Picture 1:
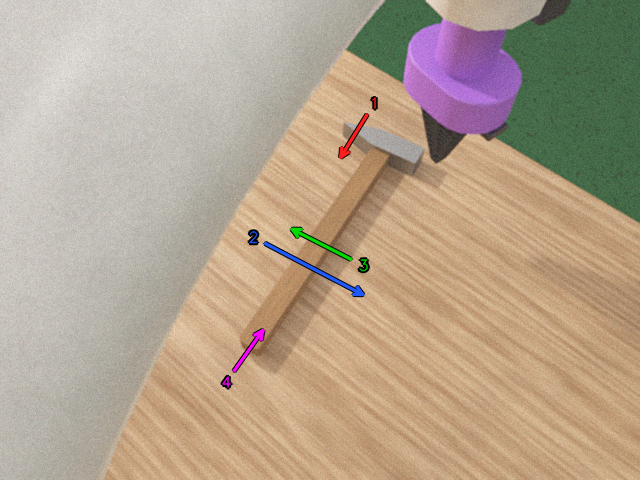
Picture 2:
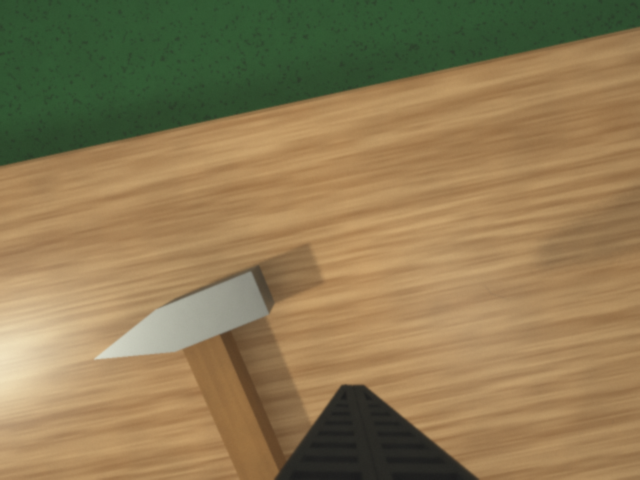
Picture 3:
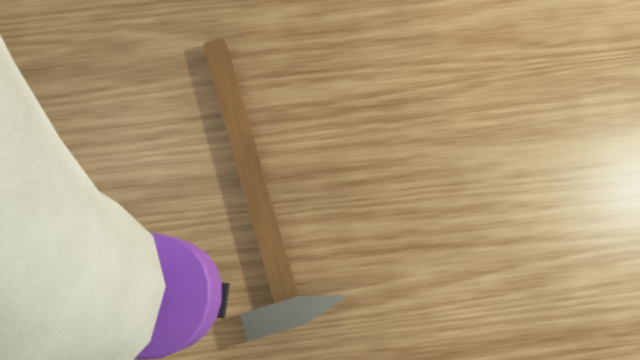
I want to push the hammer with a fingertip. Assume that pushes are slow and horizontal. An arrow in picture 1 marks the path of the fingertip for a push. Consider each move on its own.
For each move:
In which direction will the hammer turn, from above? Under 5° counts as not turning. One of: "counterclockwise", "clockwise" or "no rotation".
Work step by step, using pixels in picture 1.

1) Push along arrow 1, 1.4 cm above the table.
Center of mass: (378, 162)
Path: (366, 114) to (340, 156)
Looking along the push, its line passes 3.3 cm right of the center of mass.
Pushing on the right turns it counterclockwise.
Answer: counterclockwise

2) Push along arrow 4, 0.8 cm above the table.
Center of mass: (378, 162)
Path: (234, 370) to (262, 330)
Looking along the push, its line passes 0.2 cm right of the center of mass.
That leaves almost no lever to turn it.
Answer: no rotation
